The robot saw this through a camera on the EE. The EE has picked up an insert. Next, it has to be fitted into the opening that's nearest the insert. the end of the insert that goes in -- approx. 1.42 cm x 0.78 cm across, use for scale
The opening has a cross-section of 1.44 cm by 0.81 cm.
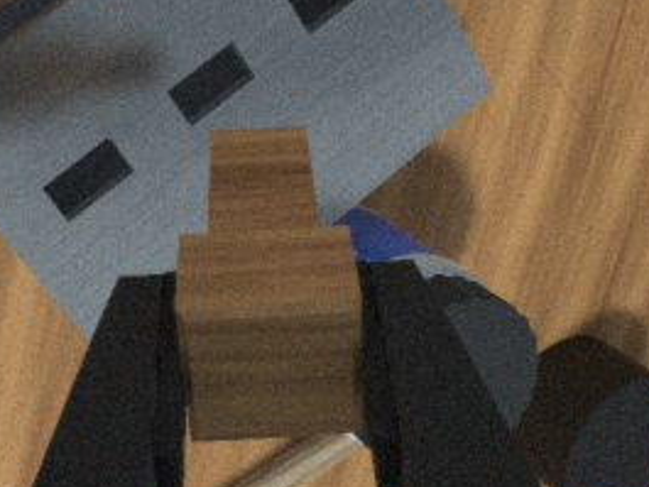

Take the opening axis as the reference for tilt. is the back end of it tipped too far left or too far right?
left
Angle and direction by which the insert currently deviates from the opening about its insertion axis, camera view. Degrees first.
27° clockwise
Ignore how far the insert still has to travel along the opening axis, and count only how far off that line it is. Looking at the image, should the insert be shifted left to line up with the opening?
No
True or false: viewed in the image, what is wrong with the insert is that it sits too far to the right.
False
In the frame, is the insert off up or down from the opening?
down
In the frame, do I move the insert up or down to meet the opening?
up
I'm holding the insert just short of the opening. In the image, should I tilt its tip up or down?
Down
